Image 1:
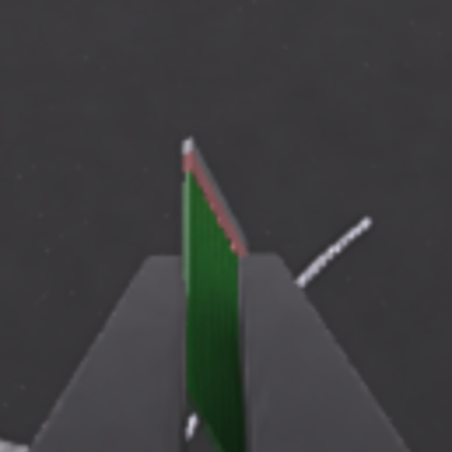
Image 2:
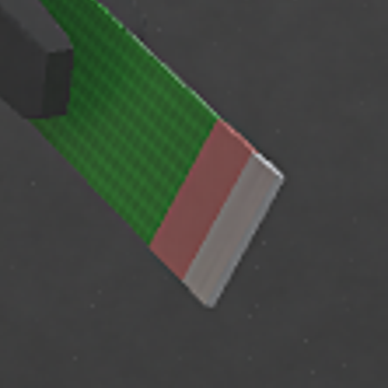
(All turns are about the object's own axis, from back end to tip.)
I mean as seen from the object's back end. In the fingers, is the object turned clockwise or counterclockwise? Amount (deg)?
counterclockwise, 26°
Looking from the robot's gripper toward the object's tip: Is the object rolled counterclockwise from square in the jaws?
yes
